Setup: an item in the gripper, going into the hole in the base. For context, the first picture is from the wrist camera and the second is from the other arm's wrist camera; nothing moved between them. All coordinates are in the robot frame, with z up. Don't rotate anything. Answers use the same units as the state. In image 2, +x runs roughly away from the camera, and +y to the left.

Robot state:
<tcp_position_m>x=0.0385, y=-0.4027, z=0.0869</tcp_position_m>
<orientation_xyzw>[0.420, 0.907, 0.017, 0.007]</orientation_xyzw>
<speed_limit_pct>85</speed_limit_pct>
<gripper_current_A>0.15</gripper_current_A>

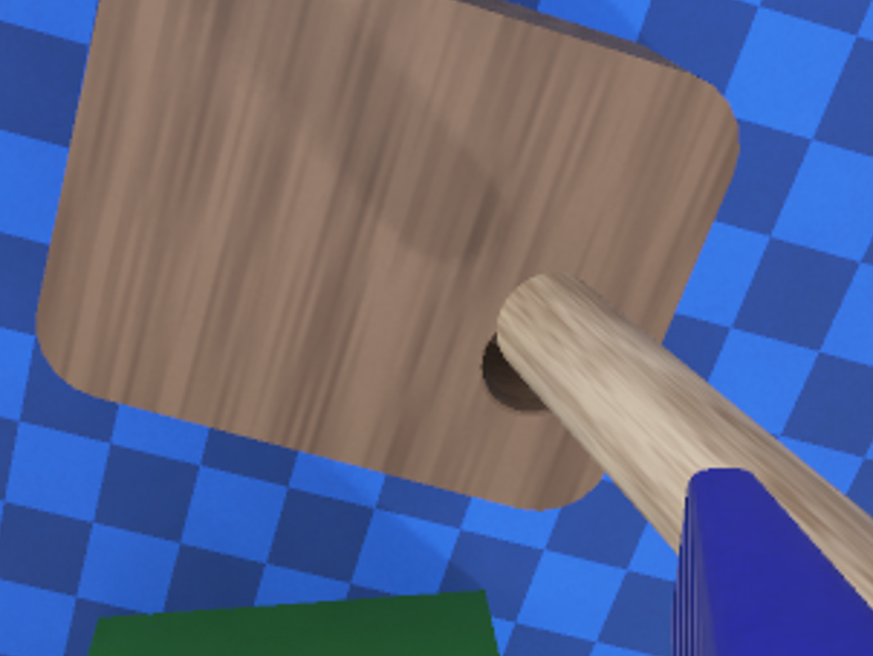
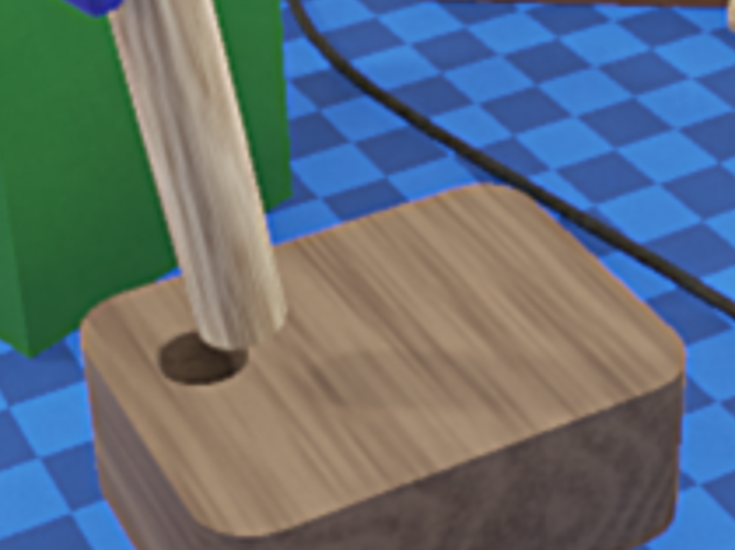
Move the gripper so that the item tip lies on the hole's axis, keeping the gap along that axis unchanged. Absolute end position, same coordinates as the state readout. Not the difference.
x=0.0442, y=-0.3972, z=0.0869
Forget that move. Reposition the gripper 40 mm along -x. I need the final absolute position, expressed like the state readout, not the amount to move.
x=-0.0015, y=-0.4027, z=0.0869
